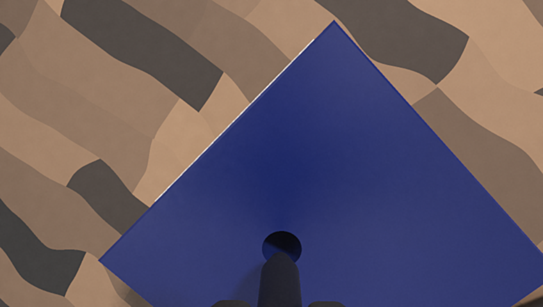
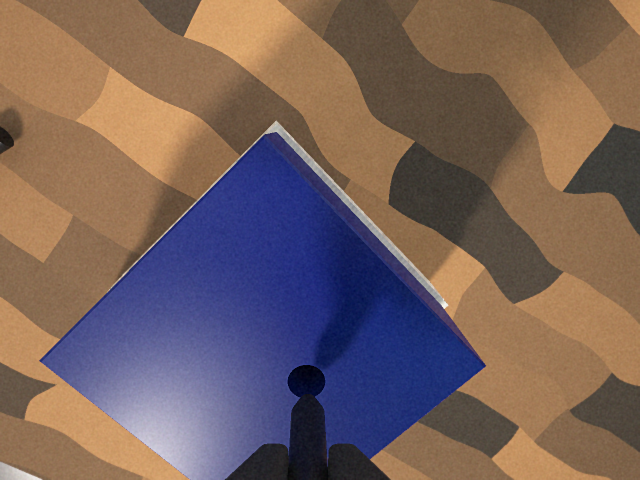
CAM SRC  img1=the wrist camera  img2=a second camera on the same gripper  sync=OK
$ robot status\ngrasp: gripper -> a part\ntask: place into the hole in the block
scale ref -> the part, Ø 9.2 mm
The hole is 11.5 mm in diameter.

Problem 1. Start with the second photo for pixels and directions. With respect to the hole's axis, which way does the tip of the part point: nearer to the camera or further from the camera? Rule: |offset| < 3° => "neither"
neither

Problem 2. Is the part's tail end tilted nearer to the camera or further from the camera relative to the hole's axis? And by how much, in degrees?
0°

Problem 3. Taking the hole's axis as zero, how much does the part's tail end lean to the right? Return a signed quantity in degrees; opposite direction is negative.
0

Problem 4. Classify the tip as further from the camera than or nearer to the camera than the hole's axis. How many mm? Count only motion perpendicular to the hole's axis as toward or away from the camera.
1.4 mm further

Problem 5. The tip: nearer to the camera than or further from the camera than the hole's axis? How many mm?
1.4 mm further

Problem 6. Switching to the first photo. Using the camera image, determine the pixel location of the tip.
[280, 260]

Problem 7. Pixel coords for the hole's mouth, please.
[281, 249]

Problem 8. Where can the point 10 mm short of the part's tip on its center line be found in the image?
[279, 286]

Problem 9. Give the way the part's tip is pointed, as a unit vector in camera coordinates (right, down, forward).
[0.03, -0.22, 0.98]

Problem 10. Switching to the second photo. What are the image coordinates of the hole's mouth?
[306, 381]

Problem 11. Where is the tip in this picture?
[307, 401]

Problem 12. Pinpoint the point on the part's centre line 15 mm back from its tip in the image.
[307, 437]

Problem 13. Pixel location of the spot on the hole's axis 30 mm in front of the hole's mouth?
[306, 452]

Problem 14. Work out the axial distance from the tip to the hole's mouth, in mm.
8.1

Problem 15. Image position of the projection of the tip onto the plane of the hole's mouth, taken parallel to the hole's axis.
[307, 385]

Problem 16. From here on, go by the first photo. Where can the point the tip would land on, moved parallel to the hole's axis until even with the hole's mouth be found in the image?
[280, 244]

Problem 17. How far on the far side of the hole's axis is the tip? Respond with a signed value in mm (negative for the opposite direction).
-1.4
